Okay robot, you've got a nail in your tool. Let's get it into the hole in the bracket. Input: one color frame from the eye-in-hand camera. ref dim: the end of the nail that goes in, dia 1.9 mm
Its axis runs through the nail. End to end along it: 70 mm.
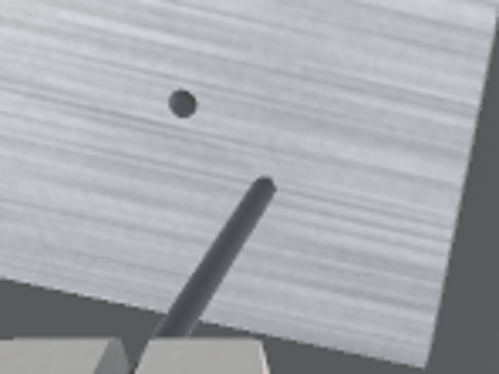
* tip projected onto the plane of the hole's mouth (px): [273, 175]
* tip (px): [270, 178]

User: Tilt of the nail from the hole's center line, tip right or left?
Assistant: left

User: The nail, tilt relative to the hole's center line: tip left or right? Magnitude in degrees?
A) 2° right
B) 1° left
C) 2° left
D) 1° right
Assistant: C
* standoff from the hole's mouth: 1.2 mm
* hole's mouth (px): [182, 104]

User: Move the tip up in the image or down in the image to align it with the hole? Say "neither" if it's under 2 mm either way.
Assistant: up
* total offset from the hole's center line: 9.1 mm
